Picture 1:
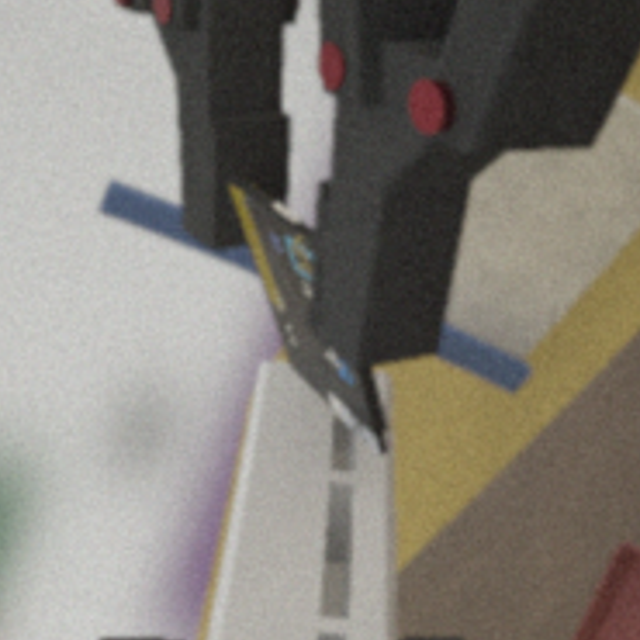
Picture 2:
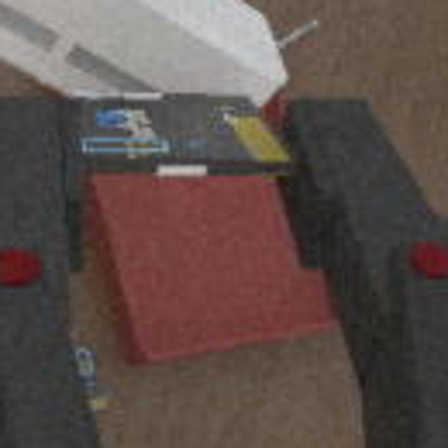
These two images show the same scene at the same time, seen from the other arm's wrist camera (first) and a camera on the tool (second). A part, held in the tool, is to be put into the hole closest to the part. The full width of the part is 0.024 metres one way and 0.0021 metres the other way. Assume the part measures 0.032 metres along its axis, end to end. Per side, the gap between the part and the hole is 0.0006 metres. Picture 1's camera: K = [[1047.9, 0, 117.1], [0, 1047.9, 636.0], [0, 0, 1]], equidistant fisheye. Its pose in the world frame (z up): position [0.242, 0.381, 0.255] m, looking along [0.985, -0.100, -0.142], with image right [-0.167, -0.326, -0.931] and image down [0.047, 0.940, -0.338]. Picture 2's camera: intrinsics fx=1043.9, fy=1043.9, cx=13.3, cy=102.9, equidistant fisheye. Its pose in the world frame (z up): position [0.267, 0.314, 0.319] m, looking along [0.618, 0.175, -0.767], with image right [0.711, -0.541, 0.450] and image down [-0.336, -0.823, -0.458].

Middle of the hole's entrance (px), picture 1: [344, 420]
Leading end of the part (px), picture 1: [339, 406]
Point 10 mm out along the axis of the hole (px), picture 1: [351, 354]
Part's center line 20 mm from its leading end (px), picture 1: [304, 290]
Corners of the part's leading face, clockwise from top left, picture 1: [290, 368], [302, 361], [393, 449], [380, 457]
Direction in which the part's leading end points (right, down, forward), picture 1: [0.36, 0.56, 0.75]
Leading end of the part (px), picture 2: [161, 100]
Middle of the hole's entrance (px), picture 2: [144, 94]
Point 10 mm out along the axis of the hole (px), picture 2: [151, 136]
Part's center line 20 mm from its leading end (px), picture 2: [178, 137]
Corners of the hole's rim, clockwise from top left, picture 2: [76, 43], [221, 125], [207, 141], [62, 60]
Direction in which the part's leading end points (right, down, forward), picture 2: [0.03, -0.23, 0.97]
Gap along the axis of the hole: 0.8 mm
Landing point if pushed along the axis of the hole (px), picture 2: [160, 96]
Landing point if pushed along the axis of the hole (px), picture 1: [339, 411]

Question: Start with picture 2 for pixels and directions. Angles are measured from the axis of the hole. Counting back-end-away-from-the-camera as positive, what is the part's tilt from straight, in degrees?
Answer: -21.0 degrees

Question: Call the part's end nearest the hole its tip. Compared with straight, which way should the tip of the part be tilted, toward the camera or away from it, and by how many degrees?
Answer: Toward the camera, 21.0°

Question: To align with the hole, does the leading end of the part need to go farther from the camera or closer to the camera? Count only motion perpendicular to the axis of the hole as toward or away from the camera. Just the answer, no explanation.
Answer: Closer

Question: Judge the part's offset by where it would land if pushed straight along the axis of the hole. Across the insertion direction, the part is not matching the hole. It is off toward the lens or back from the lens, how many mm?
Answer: Back from the lens, 0.9 mm.

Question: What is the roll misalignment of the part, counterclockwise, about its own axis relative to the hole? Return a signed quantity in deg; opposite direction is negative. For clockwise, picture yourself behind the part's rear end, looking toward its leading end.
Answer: 32.4

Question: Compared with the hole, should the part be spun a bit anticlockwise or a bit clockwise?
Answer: clockwise

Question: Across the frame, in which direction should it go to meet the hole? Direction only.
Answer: left

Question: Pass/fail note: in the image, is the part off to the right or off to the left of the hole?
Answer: Off to the right

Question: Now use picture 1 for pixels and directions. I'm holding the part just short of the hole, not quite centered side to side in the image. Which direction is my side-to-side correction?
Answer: Rightward.

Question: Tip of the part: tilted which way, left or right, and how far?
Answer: 16.3° to the right

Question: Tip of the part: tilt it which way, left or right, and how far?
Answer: 16.3° to the left
